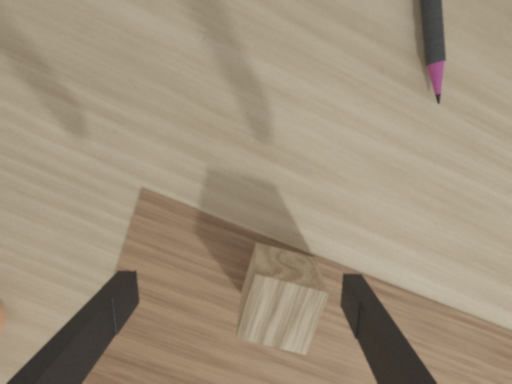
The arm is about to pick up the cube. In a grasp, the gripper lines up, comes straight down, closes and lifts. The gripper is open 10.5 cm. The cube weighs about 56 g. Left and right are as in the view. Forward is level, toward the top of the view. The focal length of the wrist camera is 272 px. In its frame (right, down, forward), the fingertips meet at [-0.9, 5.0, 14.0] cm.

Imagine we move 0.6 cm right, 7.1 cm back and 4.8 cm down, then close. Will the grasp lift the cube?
No.

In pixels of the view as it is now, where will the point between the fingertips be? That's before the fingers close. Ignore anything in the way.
[253, 336]

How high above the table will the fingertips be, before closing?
1.5 cm

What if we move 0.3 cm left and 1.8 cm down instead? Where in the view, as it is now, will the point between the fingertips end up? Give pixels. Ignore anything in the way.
[235, 270]

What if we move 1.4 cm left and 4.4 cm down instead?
[223, 250]
